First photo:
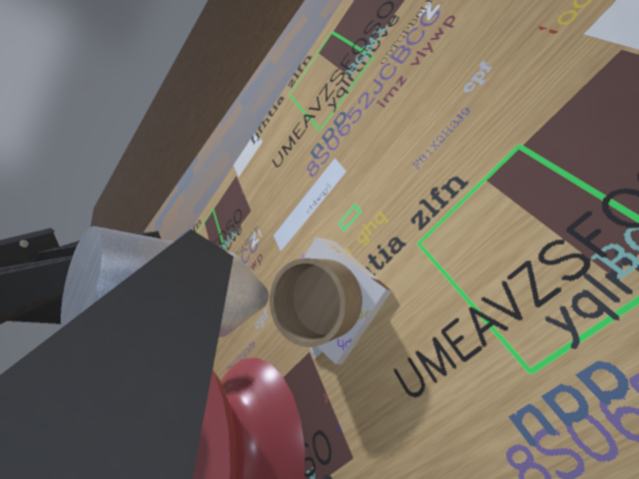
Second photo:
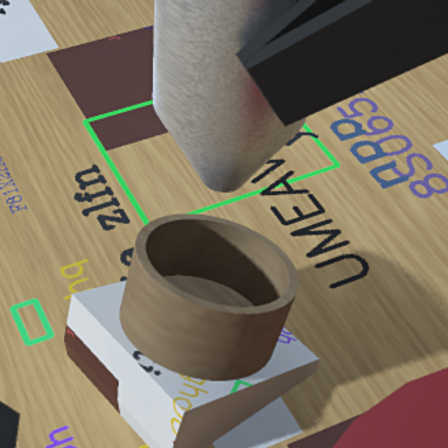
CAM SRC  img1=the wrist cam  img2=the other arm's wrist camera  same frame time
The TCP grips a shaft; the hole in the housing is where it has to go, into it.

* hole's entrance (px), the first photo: (304, 302)
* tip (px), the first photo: (261, 296)
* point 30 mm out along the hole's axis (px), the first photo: (262, 309)
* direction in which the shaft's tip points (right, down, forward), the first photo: [0.65, 0.19, 0.73]
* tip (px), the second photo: (222, 178)
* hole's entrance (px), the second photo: (218, 260)
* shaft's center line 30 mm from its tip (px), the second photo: (236, 42)
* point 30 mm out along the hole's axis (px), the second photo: (255, 141)
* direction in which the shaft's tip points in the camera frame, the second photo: [-0.08, 0.61, 0.79]
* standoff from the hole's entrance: 23 mm
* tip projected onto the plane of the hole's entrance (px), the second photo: (196, 268)
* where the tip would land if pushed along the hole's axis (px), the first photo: (292, 293)

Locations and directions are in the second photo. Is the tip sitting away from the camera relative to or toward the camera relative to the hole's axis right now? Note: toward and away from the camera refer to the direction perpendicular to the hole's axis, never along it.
toward

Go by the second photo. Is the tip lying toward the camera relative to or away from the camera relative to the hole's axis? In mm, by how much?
toward, 6 mm

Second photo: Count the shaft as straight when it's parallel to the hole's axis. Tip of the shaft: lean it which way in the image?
Left

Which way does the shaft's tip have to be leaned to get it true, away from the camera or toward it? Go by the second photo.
Toward

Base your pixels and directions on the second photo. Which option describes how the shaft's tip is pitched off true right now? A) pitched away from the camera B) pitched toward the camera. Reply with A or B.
A

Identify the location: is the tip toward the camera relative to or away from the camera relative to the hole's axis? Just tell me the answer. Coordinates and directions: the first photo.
away
